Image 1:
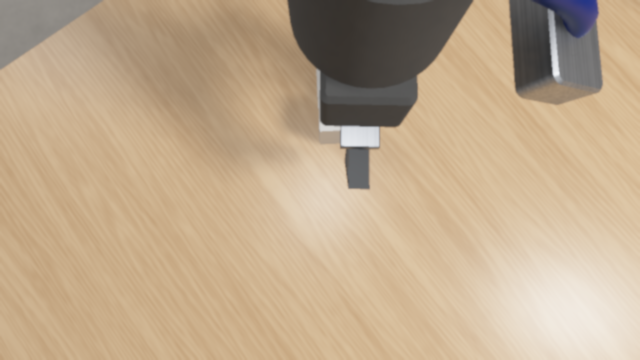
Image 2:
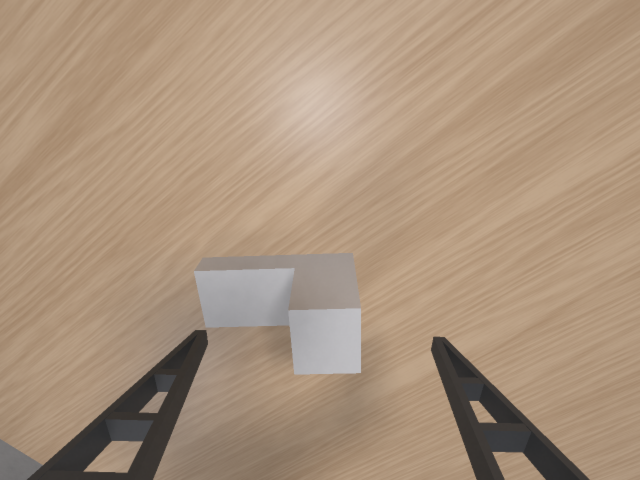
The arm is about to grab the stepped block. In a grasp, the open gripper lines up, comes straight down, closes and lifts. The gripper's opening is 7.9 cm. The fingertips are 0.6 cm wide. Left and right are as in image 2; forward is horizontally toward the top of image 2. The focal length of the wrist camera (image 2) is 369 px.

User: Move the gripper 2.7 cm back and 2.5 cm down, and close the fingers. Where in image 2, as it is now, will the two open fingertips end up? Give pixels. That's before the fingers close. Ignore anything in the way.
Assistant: (232, 348) and (410, 353)

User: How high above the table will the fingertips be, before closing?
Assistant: 2.7 cm

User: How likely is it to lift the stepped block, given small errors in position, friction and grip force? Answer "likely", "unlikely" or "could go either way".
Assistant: could go either way
